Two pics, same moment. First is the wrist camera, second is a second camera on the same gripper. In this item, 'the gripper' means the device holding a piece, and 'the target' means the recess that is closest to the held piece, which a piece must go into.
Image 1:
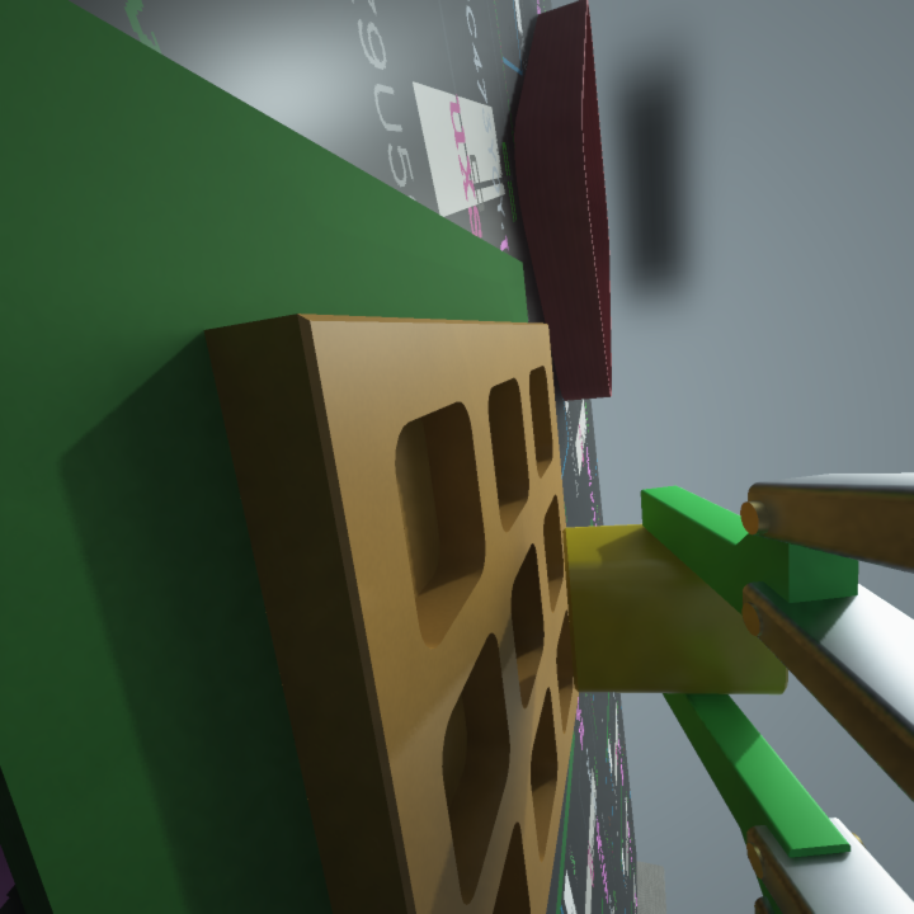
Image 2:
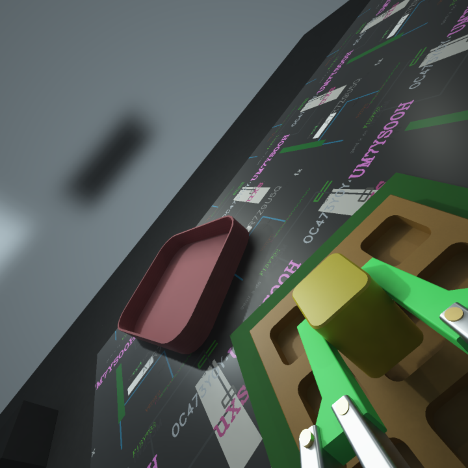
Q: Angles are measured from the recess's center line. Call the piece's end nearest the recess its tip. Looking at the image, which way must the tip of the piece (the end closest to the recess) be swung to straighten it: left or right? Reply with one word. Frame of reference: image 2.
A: left

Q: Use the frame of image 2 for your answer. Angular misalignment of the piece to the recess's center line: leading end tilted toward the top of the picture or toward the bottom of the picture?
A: down

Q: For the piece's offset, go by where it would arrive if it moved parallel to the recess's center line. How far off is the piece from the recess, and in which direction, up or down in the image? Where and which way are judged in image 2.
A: 2.4 mm down

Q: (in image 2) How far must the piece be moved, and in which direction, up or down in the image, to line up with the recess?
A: 2.4 mm up
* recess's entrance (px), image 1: (529, 620)
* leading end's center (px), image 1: (568, 603)
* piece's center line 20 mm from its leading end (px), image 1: (654, 602)
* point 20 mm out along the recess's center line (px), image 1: (612, 625)
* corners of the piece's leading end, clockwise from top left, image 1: (562, 526), (570, 627), (575, 697), (565, 572)
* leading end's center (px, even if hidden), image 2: (378, 337)
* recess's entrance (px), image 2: (394, 337)
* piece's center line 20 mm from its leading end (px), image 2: (355, 314)
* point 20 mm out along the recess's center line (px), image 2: (376, 319)
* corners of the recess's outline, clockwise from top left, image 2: (350, 335), (393, 296), (451, 339), (395, 387)
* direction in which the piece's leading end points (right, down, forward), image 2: [0.71, 0.64, 0.30]
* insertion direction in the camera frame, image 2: [0.68, 0.58, 0.44]
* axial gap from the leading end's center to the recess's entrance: 10.1 mm
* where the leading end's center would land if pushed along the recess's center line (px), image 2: (387, 345)
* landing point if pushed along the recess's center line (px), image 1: (527, 602)

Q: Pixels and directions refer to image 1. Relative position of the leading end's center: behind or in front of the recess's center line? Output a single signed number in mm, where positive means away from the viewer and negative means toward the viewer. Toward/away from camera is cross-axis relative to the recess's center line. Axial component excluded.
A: -3.2

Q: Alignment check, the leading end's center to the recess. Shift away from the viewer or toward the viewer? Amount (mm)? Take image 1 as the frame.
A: 3.2 mm away

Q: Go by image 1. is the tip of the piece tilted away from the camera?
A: no

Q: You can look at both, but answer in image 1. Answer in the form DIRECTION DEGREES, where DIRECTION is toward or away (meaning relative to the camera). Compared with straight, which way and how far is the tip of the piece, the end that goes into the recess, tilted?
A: toward 8
